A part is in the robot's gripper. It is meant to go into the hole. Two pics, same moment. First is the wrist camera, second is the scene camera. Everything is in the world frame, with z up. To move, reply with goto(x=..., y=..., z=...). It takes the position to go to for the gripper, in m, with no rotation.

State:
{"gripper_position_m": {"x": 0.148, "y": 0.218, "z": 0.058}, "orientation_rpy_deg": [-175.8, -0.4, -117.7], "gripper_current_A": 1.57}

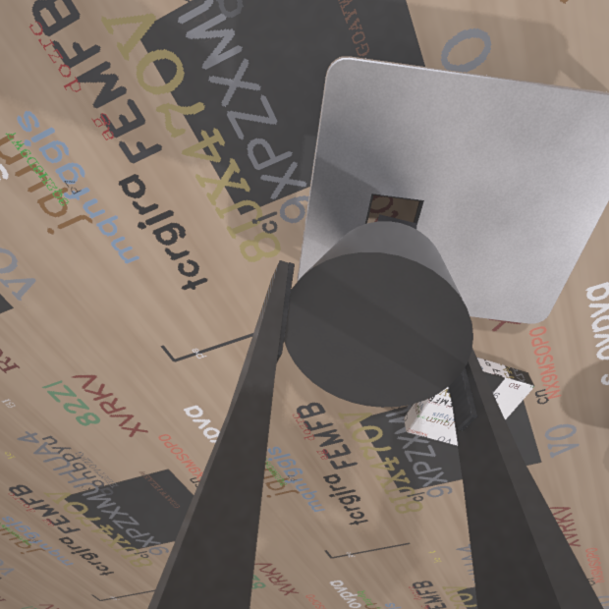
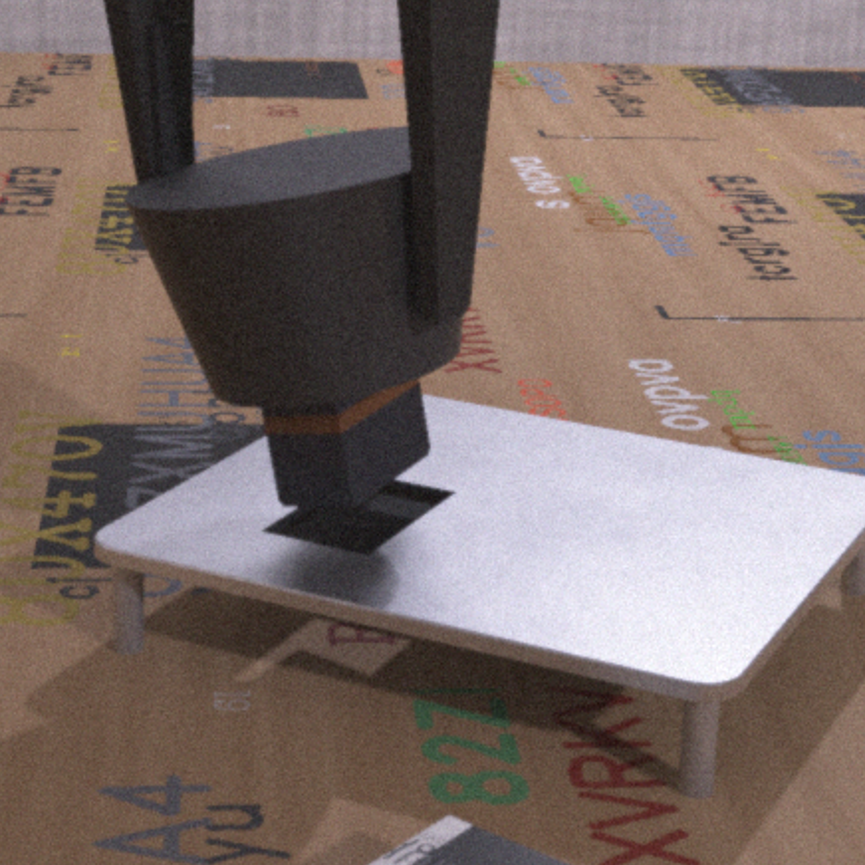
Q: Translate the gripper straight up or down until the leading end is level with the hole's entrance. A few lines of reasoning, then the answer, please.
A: Now at {"x": 0.148, "y": 0.218, "z": 0.058}
Move by {"x": 0.000, "y": 0.000, "z": -0.006}
x: 0.148 + 0.000 = 0.148
y: 0.218 + 0.000 = 0.218
z: 0.058 - 0.006 = 0.052
Answer: goto(x=0.148, y=0.218, z=0.052)
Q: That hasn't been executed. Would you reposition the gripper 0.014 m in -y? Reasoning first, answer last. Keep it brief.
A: Now at {"x": 0.148, "y": 0.218, "z": 0.058}
Move by {"x": 0.000, "y": -0.014, "z": 0.000}
x: 0.148 + 0.000 = 0.148
y: 0.218 - 0.014 = 0.204
z: 0.058 + 0.000 = 0.058
Answer: goto(x=0.148, y=0.204, z=0.058)
